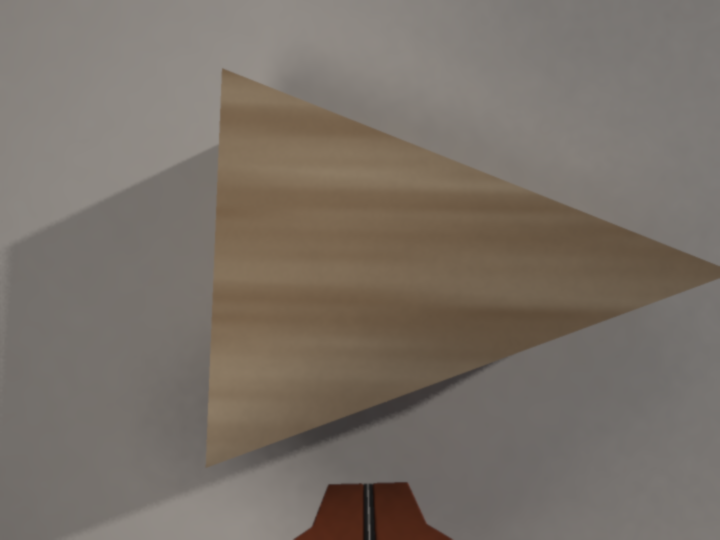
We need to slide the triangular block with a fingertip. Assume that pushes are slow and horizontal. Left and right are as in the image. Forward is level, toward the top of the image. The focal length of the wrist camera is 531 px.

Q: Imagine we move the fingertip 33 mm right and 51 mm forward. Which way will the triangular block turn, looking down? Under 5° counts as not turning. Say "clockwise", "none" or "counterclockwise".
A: counterclockwise

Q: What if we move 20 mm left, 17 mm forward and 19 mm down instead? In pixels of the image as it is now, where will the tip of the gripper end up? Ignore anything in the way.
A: (274, 411)

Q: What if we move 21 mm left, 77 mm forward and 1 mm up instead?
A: (252, 94)

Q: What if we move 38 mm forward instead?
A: (369, 311)

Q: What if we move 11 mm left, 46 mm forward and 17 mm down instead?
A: (313, 273)
